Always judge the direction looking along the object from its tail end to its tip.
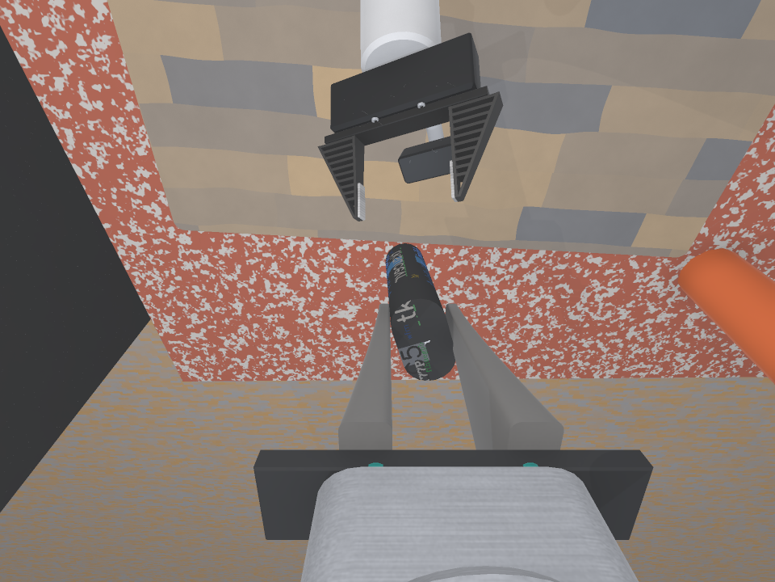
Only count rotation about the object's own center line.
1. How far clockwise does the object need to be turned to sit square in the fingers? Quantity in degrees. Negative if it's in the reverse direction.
17

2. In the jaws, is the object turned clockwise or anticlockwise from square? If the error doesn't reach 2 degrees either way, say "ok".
anticlockwise
